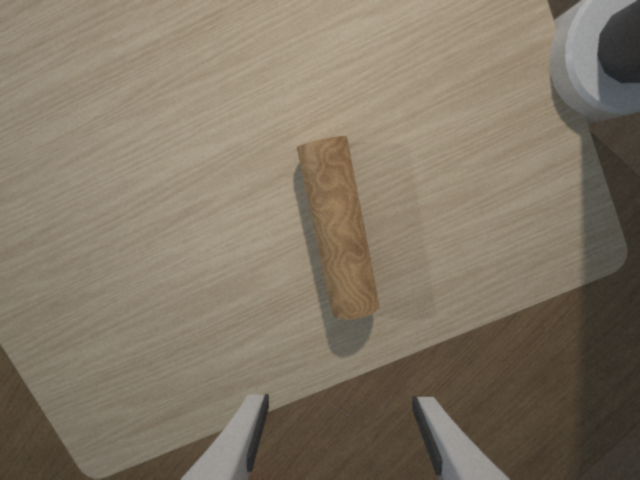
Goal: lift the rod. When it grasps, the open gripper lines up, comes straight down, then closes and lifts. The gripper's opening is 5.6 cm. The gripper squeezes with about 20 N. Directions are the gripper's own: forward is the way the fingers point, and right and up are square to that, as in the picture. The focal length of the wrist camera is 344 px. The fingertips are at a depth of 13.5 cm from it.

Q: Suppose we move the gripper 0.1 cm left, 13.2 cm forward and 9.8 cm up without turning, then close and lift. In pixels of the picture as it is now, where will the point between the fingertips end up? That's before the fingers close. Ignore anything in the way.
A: (334, 164)

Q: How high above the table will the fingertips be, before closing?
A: 2.1 cm

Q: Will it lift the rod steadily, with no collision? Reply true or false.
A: true
